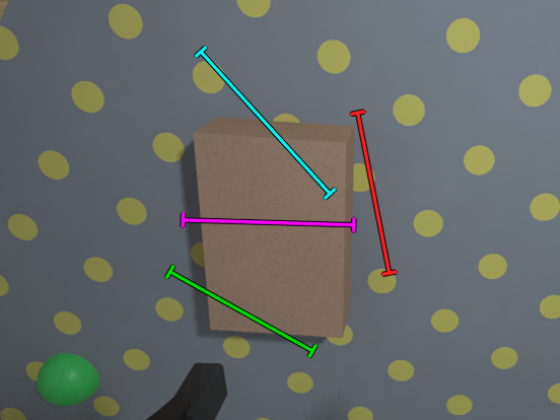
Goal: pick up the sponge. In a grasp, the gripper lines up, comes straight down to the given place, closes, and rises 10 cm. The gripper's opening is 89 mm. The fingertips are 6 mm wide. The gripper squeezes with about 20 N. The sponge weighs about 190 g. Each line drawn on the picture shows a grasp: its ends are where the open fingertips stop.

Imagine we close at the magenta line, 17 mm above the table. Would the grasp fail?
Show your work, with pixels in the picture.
Open fingertips: (182, 220) and (353, 224)
Way in: clear.
The fingers overlap it by 14 mm from their tips.
Width at the pads: 70 mm
Once gripped, the pads press on it head-on.
Weight: about 190 g
Center of mass: (281, 229), 5 mm horizontally from the middle of where it's gripped
The pads can hold that.
Answer: No
